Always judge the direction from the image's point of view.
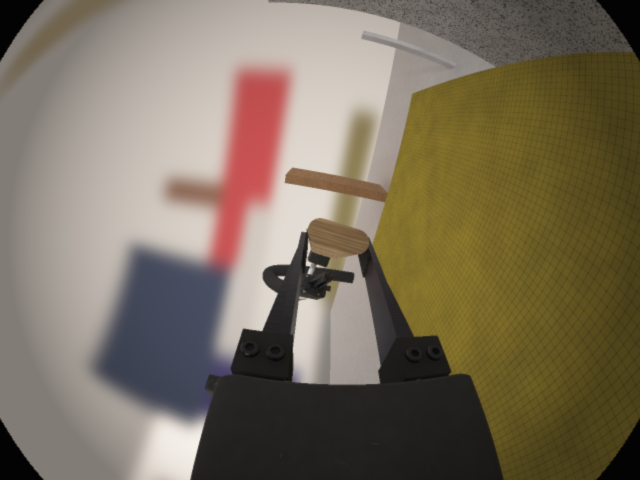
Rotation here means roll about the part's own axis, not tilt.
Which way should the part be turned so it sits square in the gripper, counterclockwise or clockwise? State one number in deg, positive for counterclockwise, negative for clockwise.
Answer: 12.7
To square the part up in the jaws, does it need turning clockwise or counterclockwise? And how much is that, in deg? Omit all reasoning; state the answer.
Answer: 12.7 deg counterclockwise
